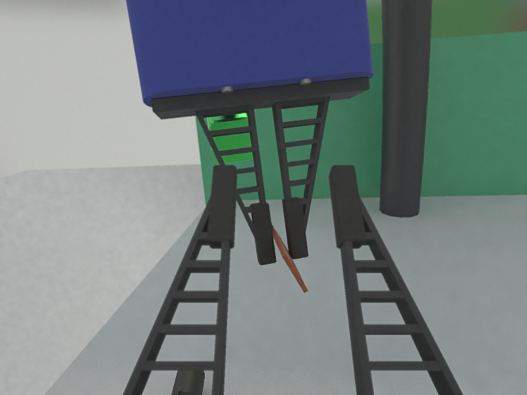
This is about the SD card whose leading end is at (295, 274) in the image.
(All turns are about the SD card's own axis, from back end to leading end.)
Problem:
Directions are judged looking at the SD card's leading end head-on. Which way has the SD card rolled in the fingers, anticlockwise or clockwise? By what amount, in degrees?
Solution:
23° anticlockwise

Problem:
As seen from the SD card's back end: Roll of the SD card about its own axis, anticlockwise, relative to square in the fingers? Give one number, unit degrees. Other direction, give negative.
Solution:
-23

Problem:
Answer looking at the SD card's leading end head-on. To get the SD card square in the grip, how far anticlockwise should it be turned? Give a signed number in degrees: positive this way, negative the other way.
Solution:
-23
